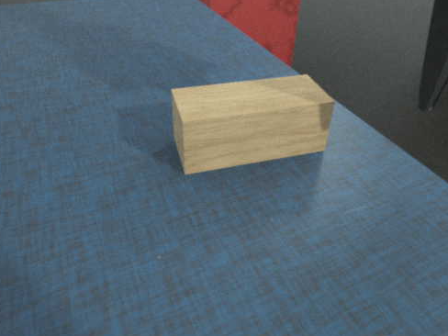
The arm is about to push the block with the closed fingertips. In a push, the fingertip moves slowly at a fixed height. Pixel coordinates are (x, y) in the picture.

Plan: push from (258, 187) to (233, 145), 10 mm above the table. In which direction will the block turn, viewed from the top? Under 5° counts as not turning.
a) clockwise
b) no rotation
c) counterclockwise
a
